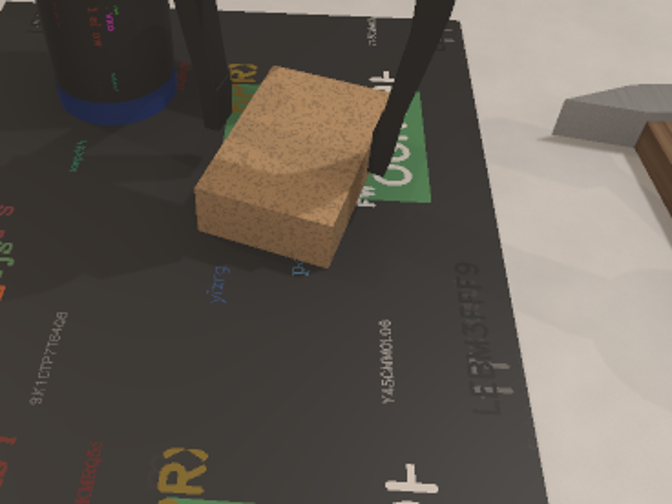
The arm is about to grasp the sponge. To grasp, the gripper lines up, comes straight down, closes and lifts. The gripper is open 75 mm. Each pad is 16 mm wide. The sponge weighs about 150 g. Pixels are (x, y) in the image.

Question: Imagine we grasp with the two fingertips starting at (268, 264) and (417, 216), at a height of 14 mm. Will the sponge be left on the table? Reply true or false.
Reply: true
